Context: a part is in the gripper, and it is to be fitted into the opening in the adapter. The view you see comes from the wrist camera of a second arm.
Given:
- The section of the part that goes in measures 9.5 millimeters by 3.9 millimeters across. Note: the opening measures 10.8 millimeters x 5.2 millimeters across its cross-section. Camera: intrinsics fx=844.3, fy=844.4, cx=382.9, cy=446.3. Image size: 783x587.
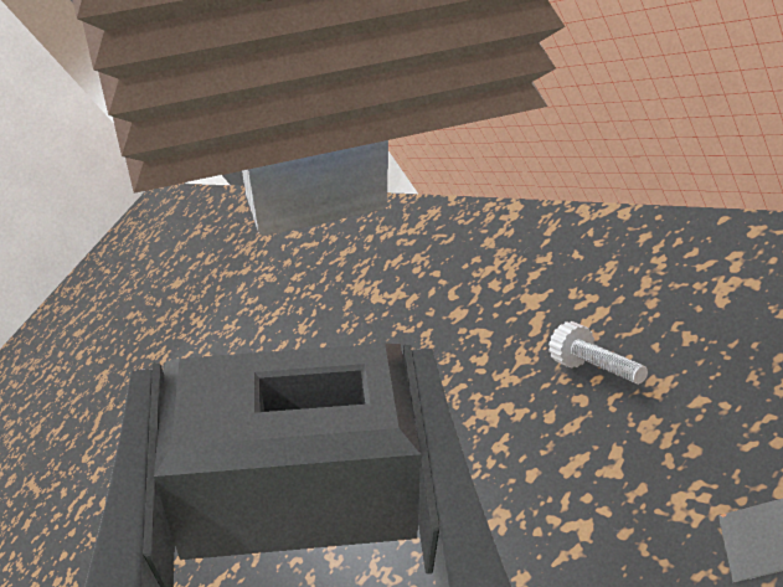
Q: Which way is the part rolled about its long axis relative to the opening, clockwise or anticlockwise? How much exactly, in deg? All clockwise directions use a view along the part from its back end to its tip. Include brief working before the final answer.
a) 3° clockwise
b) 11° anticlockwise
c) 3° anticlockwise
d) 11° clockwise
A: Across its tip, its midline runs from (256, 218) to (376, 191)
Matched to the opening, that would run from (254, 209) to (378, 200)
So it's rolled about 11° anticlockwise
So: b
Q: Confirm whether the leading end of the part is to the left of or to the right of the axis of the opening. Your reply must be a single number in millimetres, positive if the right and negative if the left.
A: 1.8
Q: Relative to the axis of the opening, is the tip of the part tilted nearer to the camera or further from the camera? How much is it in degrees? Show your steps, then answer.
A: If it were straight, the part would be seen about 59° from end-on
It's seen about 46° from end-on
Its back end leans 59 - 46 = 13° nearer to the camera, so its tip points further from the camera
So: Further, 13°
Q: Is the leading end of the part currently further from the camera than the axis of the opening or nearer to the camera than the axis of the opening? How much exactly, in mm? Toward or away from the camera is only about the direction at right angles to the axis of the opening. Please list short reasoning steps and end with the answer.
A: Tip at (316, 204), opening at (311, 387)
Gap along the axis ≈ 27.2 mm
Pushed straight in, it lands at (334, 456)
Its miss has a component of 70.0 px nearer to the camera
Scale that way ≈ 7.07 px/mm
Offset = 70.0 / 7.07 = 9.9 mm
So: Nearer, 9.9 mm
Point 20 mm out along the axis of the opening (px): (295, 219)
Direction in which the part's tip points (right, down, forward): [-0.01, 0.49, 0.87]
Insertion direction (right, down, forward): [0.01, 0.68, 0.73]
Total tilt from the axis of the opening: 13°
